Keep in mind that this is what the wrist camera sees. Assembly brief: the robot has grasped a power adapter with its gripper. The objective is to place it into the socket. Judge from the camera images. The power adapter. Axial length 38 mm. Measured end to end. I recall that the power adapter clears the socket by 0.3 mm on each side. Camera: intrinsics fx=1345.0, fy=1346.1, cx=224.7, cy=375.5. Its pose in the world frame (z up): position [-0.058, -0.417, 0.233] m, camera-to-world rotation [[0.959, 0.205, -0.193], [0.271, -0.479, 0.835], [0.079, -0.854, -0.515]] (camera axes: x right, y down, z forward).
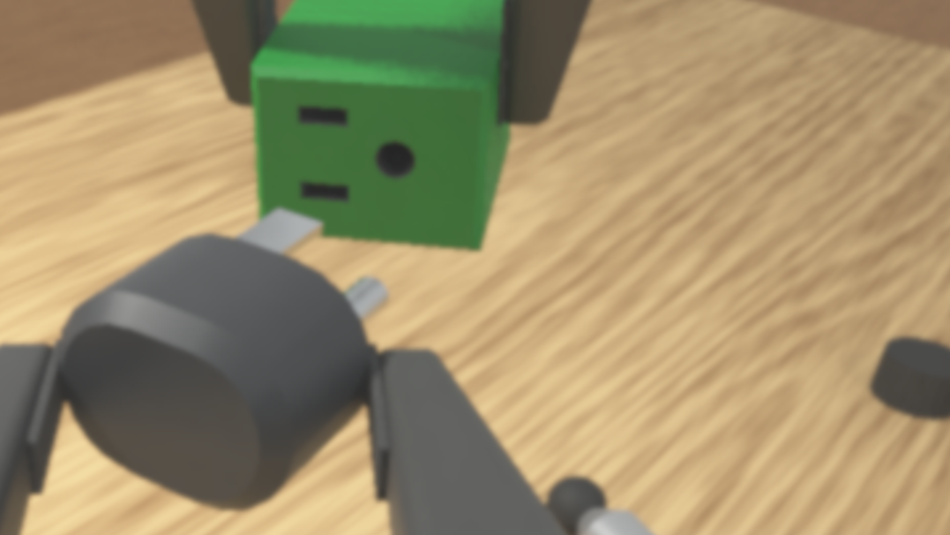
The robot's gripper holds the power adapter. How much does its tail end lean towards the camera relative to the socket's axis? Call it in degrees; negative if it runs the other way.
0

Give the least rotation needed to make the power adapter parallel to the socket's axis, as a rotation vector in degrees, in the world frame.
[4, -2, 16]

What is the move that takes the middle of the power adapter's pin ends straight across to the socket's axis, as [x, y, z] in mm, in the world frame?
[-4.8, 0.5, -4.3]

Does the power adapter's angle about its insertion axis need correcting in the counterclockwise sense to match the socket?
Yes.

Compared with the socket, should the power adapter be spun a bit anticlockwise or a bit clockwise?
anticlockwise

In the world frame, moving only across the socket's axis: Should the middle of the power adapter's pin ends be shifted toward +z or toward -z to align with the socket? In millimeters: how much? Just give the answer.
4.3 mm -z

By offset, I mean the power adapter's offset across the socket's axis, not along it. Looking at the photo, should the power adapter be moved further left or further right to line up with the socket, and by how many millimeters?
Further left, 3.5 mm

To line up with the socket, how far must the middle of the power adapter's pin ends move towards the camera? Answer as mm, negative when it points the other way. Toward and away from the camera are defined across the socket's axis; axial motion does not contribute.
-5.4

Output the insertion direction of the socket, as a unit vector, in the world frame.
[0.00, 0.99, 0.11]

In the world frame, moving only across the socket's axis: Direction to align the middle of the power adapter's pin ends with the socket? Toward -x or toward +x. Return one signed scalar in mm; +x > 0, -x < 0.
-4.8

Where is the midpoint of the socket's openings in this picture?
(356, 157)

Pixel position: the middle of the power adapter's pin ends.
(331, 277)

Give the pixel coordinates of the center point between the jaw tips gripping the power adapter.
(215, 366)

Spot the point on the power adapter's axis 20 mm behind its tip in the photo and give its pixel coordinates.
(248, 342)

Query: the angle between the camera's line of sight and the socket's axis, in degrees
29

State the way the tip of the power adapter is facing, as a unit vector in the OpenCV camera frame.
[0.53, -0.42, 0.73]

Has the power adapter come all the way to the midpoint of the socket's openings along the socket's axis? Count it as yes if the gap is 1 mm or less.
No

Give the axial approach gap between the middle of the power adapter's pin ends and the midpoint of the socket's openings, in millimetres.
41.1

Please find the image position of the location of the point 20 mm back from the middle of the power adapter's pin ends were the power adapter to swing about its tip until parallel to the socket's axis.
(293, 367)

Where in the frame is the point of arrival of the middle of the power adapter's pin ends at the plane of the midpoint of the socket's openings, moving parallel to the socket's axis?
(391, 136)
